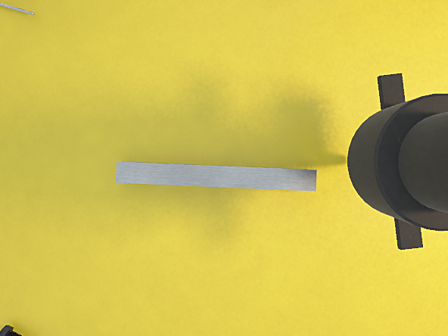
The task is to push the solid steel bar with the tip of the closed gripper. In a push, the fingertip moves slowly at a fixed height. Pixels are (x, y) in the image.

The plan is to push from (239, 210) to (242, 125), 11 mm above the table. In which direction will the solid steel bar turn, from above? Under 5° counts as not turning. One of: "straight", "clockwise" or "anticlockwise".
anticlockwise
